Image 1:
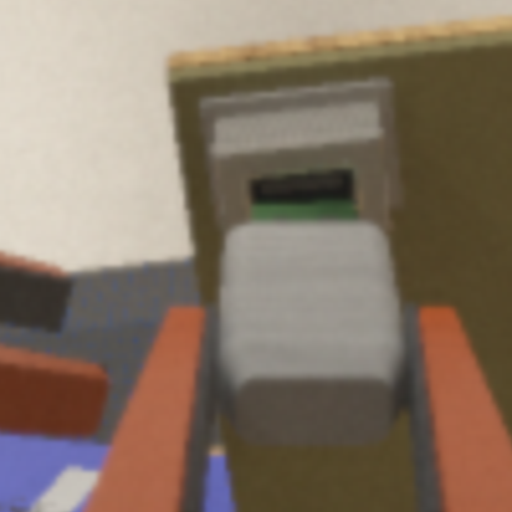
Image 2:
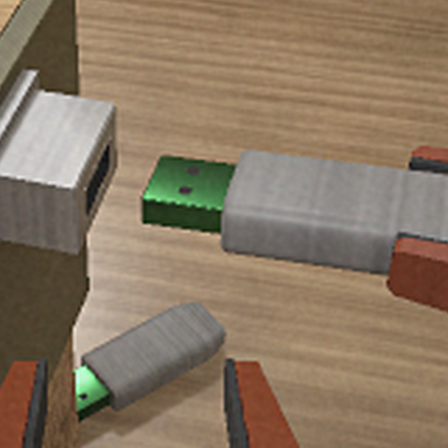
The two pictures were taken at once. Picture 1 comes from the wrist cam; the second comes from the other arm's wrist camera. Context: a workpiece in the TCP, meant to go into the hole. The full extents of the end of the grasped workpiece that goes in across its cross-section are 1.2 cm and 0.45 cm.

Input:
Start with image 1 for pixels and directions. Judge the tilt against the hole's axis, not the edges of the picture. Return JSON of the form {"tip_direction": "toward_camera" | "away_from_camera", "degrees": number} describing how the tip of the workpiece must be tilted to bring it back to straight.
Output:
{"tip_direction": "toward_camera", "degrees": 2}
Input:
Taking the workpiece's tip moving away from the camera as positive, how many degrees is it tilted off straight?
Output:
2°
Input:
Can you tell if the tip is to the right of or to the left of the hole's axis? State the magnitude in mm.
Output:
right, 0.1 mm
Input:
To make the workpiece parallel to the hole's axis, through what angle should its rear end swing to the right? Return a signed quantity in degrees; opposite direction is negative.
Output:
-1
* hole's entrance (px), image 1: (302, 193)
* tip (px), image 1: (304, 221)
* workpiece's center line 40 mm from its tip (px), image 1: (311, 368)
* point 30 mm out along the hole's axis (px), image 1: (303, 299)
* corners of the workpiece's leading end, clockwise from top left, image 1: (251, 203), (356, 202), (356, 239), (252, 240)
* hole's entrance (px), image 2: (98, 177)
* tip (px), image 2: (151, 188)
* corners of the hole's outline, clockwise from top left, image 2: (110, 137), (110, 164), (86, 219), (84, 192)
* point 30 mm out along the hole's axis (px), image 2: (300, 213)
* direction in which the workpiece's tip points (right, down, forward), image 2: [-0.97, -0.14, 0.21]
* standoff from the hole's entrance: 8.0 mm
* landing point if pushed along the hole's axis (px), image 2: (98, 178)
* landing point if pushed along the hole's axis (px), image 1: (304, 195)
